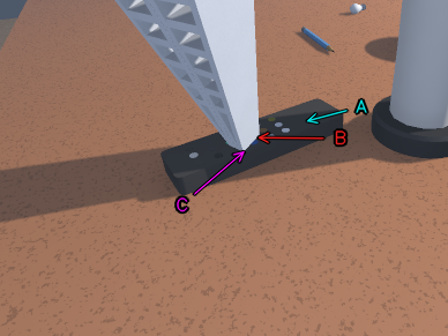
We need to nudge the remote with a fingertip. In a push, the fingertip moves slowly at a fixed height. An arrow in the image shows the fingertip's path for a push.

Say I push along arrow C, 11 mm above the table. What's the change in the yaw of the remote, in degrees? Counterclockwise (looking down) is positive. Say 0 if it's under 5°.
-11
